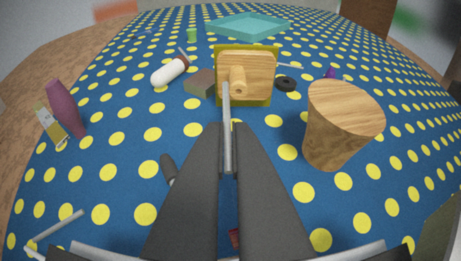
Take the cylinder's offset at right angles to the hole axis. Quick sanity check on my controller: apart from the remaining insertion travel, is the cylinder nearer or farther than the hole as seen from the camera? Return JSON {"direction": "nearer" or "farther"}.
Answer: {"direction": "nearer"}
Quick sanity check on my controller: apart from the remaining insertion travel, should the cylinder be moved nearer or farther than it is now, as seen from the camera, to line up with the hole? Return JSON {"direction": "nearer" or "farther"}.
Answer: {"direction": "farther"}
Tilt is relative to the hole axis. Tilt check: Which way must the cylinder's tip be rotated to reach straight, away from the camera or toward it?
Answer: The tip must be rotated 7.7° away from the camera.
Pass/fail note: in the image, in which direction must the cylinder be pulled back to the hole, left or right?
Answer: Right
